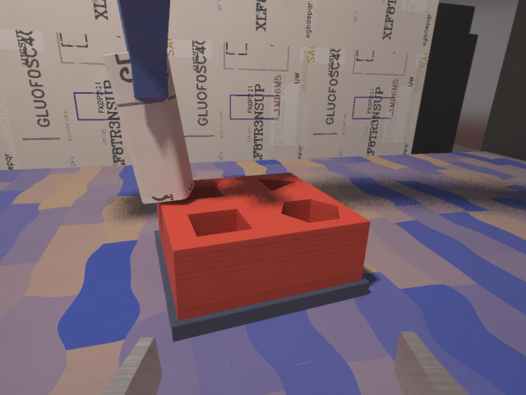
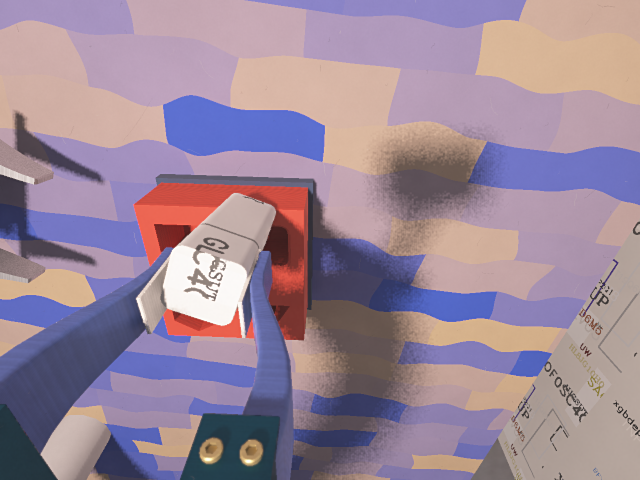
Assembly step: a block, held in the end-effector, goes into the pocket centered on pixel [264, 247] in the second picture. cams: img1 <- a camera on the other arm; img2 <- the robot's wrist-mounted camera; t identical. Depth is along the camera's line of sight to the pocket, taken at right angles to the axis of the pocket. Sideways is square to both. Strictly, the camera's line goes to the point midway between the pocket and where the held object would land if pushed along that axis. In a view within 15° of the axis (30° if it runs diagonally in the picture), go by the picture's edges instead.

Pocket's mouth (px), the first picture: [199, 190]
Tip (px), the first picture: [169, 193]
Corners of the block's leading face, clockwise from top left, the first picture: [153, 188], [195, 183], [187, 199], [140, 204]
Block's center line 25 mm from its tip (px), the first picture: [160, 156]
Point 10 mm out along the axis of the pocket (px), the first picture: [198, 176]
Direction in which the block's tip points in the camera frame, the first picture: [0.11, 0.92, 0.37]
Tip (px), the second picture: [248, 220]
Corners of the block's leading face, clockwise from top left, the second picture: [231, 190], [278, 207], [263, 248], [219, 233]
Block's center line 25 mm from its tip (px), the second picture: [238, 234]
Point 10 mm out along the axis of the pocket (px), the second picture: [262, 255]
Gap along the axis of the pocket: 3 mm
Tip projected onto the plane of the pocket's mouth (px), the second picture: [249, 218]
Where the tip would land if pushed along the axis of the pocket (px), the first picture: [169, 197]

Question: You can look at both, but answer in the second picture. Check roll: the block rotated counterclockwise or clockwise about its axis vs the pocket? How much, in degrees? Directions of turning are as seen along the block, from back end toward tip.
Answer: 19° clockwise

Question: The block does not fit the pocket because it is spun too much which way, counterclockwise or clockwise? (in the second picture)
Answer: clockwise

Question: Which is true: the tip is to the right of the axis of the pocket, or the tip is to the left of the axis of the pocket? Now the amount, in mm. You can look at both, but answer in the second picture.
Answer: 16 mm left

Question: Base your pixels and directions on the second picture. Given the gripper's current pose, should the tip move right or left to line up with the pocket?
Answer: Right

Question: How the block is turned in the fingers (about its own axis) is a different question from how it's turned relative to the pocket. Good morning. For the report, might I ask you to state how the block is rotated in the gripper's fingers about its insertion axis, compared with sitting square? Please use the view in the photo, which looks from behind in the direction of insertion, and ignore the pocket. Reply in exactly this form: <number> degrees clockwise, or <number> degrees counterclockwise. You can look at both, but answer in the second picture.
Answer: 19 degrees clockwise

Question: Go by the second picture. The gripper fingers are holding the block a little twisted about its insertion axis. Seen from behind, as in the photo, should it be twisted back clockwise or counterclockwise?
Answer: Counterclockwise

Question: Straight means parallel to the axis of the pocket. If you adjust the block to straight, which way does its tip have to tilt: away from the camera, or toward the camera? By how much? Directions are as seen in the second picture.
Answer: Toward the camera, 8 degrees

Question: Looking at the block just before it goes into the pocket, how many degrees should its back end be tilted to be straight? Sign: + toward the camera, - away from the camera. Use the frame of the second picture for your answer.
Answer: -8°

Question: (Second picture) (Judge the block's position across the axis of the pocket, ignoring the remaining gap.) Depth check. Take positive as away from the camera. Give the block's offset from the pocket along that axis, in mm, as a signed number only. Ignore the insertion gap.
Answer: -16

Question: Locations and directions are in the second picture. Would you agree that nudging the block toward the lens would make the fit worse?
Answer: Yes
